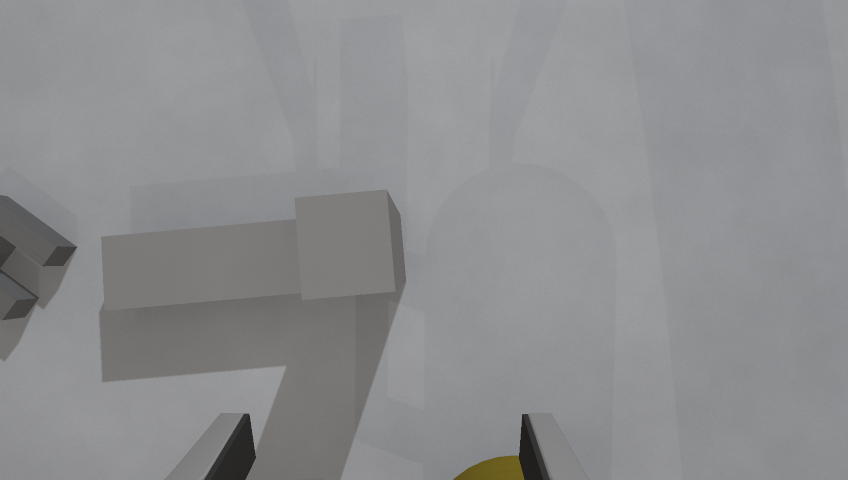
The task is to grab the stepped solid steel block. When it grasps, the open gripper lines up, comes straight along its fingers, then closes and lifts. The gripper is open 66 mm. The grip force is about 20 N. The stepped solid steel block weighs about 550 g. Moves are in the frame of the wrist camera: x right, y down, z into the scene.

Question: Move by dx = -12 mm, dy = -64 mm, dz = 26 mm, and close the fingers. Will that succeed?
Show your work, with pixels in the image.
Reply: Open fingertips: (248, 188) and (461, 188)
Their height above the table: 38 mm
Way in: clear.
The fingers overlap it by 23 mm from their tips.
Width at the pads: 24 mm
Once gripped, the pads press on it head-on.
Weight: about 550 g
Center of mass: (292, 255)
The pads can hold that.
Answer: Yes.

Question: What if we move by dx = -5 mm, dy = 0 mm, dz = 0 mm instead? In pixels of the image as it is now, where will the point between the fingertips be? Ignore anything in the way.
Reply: (366, 435)
